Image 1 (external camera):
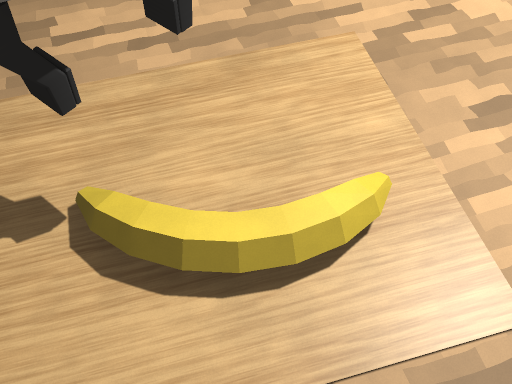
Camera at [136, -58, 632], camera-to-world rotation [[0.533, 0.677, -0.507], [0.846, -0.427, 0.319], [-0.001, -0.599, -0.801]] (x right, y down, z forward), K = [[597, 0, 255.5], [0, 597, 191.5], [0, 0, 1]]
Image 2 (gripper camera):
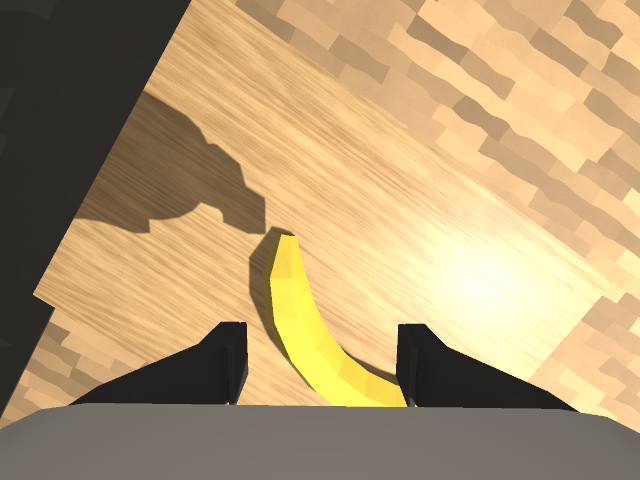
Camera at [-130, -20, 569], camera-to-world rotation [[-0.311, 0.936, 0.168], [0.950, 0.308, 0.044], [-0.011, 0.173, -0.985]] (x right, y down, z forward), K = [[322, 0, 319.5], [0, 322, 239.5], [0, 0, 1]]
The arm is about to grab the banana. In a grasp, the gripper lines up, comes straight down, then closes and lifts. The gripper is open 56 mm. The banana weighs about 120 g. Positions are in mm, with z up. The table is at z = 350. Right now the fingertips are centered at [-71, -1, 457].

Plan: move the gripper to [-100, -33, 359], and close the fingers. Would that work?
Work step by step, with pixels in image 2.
Open fingertips: [248, 220] and [333, 221]
Their height above the table: 9 mm
Way in: clear.
The fingers overlap it by 2 mm from their tips.
They meet a corner or a slope.
That's too steep for friction to hold.
Answer: No.

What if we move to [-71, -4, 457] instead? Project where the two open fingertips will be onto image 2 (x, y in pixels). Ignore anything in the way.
[240, 345] and [389, 347]

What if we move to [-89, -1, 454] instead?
[262, 301] and [412, 302]
